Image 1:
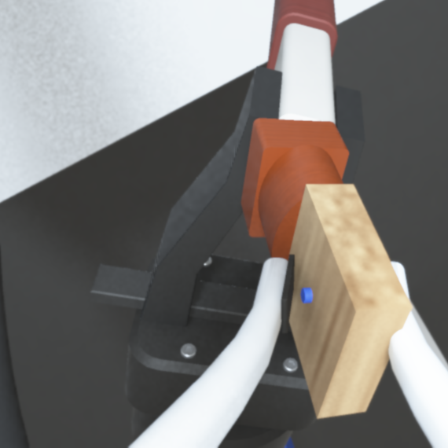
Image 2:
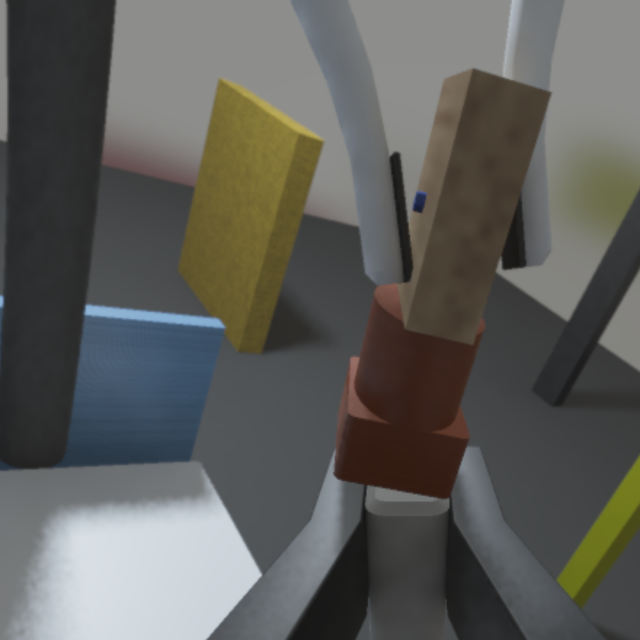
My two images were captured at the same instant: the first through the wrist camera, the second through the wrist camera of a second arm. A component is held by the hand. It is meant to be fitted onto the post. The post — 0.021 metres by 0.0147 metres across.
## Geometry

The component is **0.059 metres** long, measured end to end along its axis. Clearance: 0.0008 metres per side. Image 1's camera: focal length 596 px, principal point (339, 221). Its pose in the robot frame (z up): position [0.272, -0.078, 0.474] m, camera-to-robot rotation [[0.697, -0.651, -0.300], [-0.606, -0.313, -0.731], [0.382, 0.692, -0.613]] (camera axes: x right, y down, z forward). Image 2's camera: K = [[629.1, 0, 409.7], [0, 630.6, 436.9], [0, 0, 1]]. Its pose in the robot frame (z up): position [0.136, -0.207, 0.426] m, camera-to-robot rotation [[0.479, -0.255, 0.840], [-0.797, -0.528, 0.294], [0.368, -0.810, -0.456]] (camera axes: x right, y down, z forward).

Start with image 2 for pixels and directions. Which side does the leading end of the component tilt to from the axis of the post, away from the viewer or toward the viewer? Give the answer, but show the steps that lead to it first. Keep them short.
If it were straight, the component would be seen about 60° from end-on
It's seen about 62° from end-on
Its rear end leans 62 - 60 = 2° away from the viewer, so its leading end points toward the viewer
=> toward
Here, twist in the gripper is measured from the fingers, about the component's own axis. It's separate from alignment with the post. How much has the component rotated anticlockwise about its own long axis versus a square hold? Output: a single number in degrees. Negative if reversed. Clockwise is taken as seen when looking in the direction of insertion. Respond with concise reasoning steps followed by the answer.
Across its leading end, its midline runs from (335, 441) to (442, 462)
Square in the fingers, that would run from (336, 447) to (440, 456)
So it's rolled about 12° clockwise
=> -12
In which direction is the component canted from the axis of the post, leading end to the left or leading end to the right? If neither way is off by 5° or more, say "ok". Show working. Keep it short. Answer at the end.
Leading end at (389, 452)
50 mm back along its center line: (470, 156)
If it were straight, that would be at (386, 145)
The difference has a component of 85.1 px to the right
At about 6.97 px/mm, that's 85.1 / 6.97 = 12.2 mm
Its rear end leans asin(12.2 / 50) = 14° that way, so its leading end points to the left
=> left
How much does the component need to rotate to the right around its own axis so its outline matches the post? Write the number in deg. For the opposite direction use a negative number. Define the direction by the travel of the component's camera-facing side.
-3
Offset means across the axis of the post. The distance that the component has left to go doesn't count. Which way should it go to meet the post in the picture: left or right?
Right
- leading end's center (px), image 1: (286, 164)
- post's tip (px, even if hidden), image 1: (299, 156)
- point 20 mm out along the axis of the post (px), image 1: (298, 208)
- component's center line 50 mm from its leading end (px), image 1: (345, 324)
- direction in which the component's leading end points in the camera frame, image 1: [-0.28, -0.66, 0.70]
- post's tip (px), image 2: (407, 474)
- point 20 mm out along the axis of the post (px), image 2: (407, 372)
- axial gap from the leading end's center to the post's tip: 4.6 mm
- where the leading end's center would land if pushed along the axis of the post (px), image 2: (390, 473)
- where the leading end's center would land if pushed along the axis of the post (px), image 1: (287, 153)
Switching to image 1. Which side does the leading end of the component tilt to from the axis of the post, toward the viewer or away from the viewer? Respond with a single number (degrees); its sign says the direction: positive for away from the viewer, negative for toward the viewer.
-1
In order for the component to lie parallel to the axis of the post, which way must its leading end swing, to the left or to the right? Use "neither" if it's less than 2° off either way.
right
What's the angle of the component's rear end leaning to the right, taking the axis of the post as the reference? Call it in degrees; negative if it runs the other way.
14
